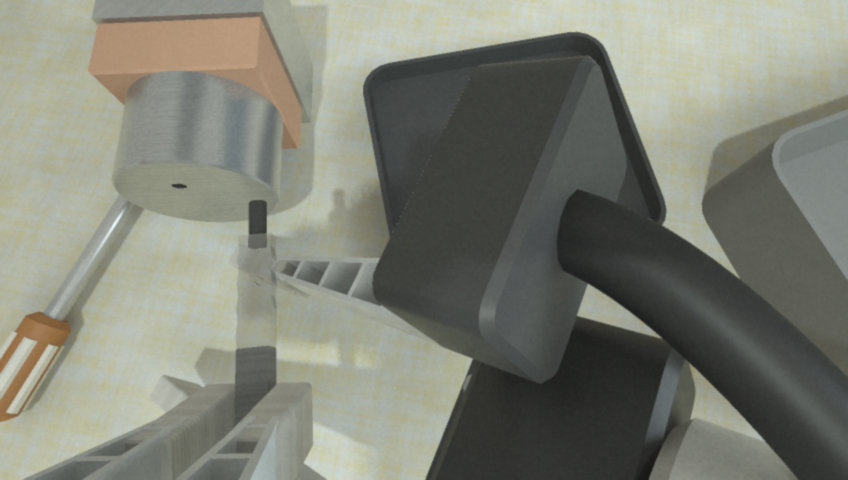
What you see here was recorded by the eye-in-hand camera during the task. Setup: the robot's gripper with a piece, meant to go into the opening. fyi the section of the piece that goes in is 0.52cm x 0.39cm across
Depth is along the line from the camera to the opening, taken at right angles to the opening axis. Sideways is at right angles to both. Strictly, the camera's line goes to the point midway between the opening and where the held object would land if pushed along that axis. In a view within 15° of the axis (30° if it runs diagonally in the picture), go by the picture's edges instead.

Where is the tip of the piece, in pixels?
(257, 202)
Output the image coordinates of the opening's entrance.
(179, 186)
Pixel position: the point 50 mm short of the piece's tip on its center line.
(256, 371)
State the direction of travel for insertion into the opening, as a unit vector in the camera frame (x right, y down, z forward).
[-0.05, -0.95, 0.31]
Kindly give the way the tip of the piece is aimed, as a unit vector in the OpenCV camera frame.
[-0.10, -0.95, 0.31]
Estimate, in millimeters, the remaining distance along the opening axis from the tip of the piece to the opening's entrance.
21.3 mm
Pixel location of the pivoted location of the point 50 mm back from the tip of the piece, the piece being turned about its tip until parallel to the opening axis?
(245, 372)
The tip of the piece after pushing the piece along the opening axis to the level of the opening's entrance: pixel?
(262, 140)
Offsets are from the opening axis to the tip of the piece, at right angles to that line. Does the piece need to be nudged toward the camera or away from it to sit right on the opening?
Away from it
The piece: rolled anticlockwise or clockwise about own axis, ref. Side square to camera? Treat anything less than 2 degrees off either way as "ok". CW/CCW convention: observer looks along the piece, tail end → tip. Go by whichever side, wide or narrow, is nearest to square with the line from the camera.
Anticlockwise
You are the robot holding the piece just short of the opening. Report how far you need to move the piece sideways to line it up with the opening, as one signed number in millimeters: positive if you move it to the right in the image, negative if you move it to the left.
-24.6 mm
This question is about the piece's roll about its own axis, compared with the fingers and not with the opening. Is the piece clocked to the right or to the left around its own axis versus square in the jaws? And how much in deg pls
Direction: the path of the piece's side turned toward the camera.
Right, 1 degree
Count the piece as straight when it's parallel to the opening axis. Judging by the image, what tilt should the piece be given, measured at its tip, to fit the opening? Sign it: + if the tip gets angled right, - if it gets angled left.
3°
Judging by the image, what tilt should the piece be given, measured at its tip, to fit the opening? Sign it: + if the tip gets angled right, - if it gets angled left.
3°
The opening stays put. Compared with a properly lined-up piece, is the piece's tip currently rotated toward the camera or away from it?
The tip is rotated 2° away from the camera.
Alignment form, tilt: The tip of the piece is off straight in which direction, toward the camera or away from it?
The tip is off straight by 2° away from the camera.
